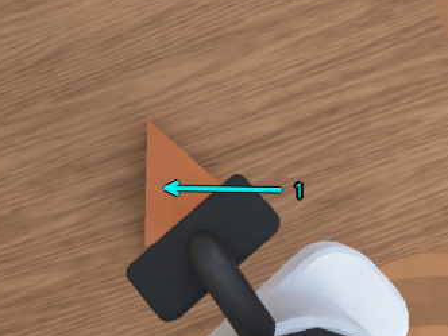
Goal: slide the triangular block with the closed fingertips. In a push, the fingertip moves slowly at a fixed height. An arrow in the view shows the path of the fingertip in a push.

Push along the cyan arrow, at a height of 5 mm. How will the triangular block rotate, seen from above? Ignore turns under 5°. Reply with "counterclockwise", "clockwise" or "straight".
clockwise
